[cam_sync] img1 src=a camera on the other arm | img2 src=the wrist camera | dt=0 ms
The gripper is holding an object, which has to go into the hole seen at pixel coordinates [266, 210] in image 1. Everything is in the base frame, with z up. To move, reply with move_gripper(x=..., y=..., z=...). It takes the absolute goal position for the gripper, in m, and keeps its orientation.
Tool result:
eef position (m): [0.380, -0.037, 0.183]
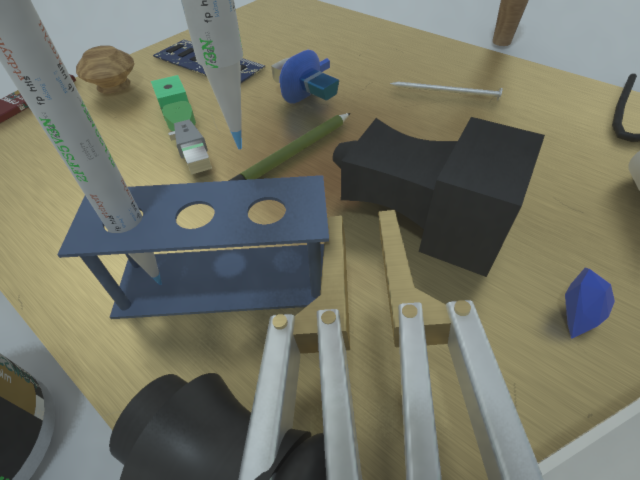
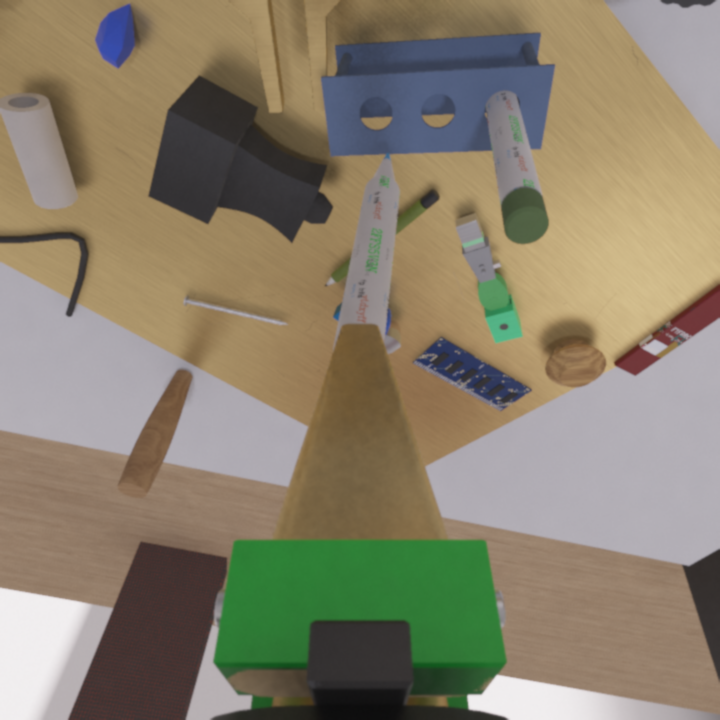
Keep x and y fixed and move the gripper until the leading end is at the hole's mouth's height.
move_gripper(x=0.380, y=-0.037, z=0.160)
